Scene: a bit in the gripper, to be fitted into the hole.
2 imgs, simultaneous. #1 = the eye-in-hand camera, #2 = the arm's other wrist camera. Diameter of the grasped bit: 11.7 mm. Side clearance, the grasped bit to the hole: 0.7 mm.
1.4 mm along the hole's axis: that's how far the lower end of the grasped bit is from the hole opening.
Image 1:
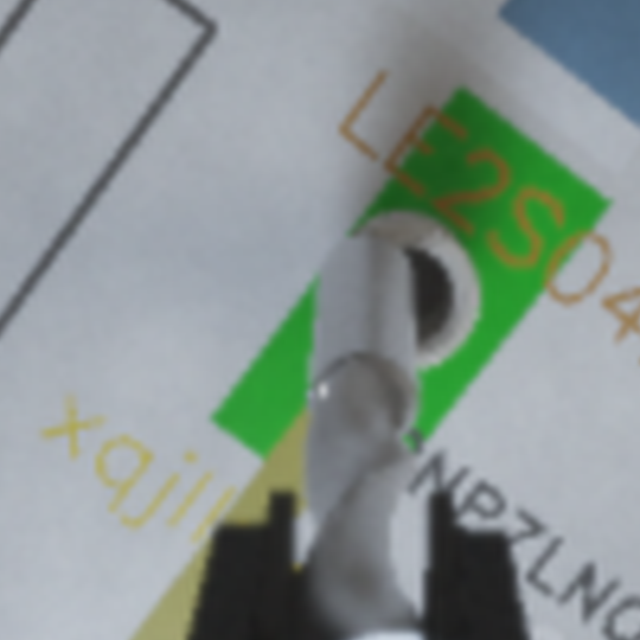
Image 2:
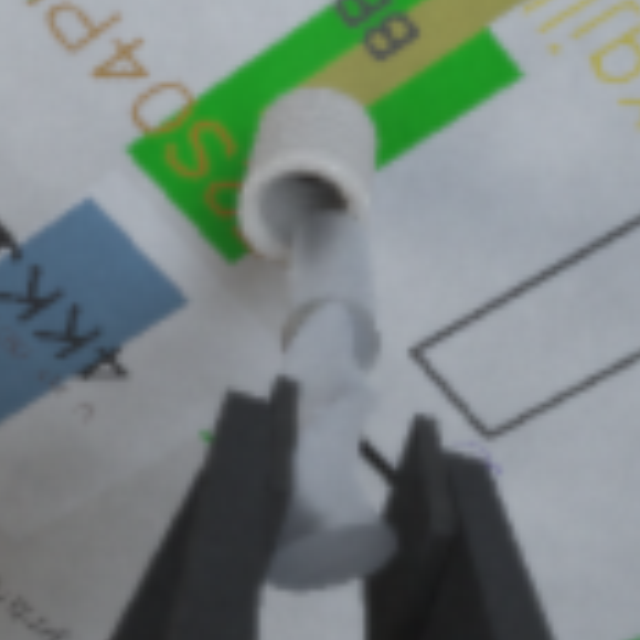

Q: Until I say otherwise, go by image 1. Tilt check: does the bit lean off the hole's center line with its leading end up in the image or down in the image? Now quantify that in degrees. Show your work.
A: Leading end at [365, 275]
50 mm back along its center line: [362, 457]
If it were straight, that would be at [363, 327]
The difference has a component of 133.1 px down in the image
At about 10.16 px/mm, that's 133.1 / 10.16 = 13.1 mm
Its tail end leans asin(13.1 / 50) = 15° that way, so its leading end points up in the image
Answer: up, 15°
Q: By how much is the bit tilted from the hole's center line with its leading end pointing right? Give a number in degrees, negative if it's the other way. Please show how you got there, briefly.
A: Leading end at [365, 275]
50 mm back along its center line: [362, 457]
If it were straight, that would be at [363, 327]
The difference has a component of 1.3 px left
At about 10.31 px/mm, that's 1.3 / 10.31 = 0.1 mm
Its tail end leans asin(0.1 / 50) = 0° that way
Answer: 0
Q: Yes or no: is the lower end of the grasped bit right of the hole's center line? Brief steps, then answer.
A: Leading end at [365, 275], hole at [404, 297]
Gap along the axis ≈ 1.4 mm
Pushed straight in, it lands at [365, 274]
Its miss has a component of 39.3 px left
Scale that way ≈ 7.83 px/mm
Offset = 39.3 / 7.83 = 5.0 mm
Answer: no
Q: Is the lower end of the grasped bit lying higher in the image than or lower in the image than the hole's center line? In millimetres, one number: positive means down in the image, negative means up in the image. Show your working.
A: Leading end at [365, 275], hole at [404, 297]
Gap along the axis ≈ 1.4 mm
Pushed straight in, it lands at [365, 274]
Its miss has a component of 23.1 px up in the image
Scale that way ≈ 7.81 px/mm
Offset = 23.1 / 7.81 = 3.0 mm
Answer: -3.0
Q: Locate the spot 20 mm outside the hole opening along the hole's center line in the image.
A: [408, 317]
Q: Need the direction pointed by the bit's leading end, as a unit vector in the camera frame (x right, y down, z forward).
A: [0.01, -0.44, 0.90]
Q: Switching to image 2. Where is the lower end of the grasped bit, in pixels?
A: [331, 247]
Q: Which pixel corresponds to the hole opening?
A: [303, 216]
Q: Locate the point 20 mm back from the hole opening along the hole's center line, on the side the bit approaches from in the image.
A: [289, 294]
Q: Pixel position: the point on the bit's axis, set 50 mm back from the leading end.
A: [330, 384]
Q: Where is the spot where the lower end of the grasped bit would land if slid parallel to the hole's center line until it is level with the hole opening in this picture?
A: [331, 242]
